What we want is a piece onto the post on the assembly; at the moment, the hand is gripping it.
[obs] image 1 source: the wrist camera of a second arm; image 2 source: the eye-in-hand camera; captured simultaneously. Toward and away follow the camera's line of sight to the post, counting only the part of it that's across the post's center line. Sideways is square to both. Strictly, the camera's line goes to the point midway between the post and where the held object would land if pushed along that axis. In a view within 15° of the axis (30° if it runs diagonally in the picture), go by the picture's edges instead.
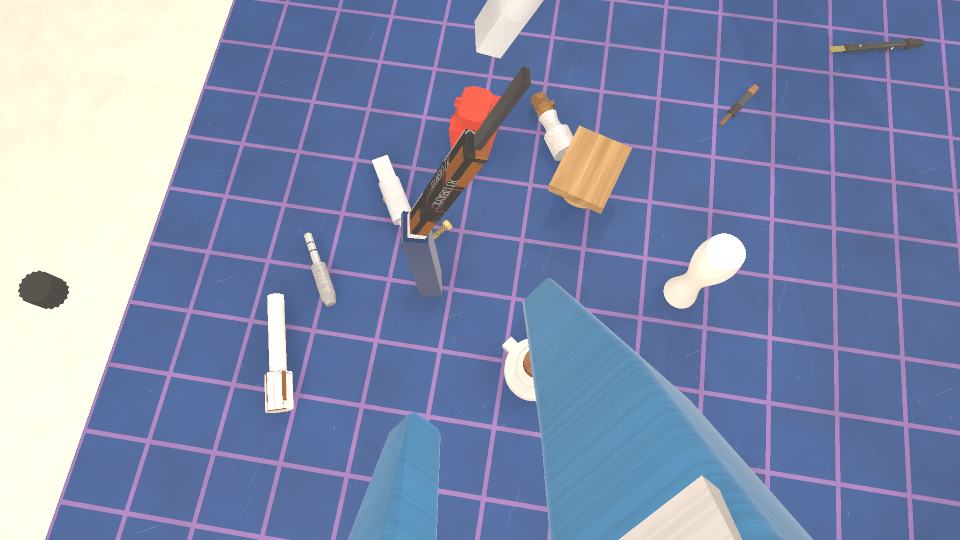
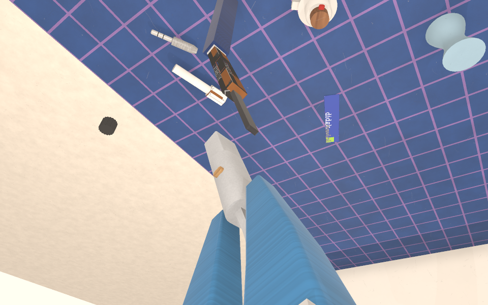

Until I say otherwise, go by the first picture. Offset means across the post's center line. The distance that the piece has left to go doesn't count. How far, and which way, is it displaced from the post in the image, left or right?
20.0 mm left
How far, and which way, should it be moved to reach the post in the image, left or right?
20.0 mm right
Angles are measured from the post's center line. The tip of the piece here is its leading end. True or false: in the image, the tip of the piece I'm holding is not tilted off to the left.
False
